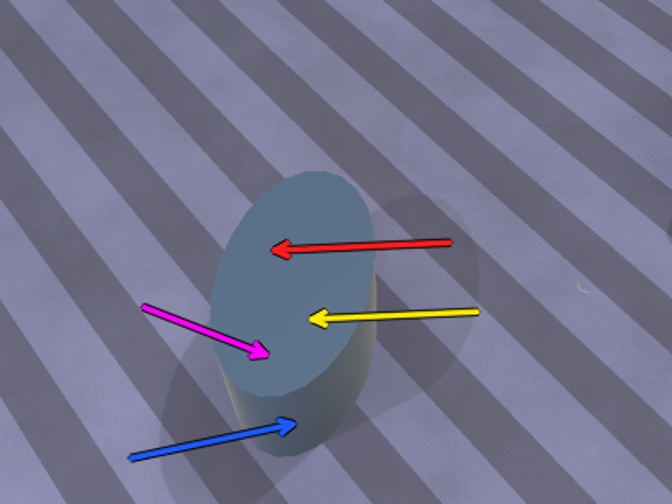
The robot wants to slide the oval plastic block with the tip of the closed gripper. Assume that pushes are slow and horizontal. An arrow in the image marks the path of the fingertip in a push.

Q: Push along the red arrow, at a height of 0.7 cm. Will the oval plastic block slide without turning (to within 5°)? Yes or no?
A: No
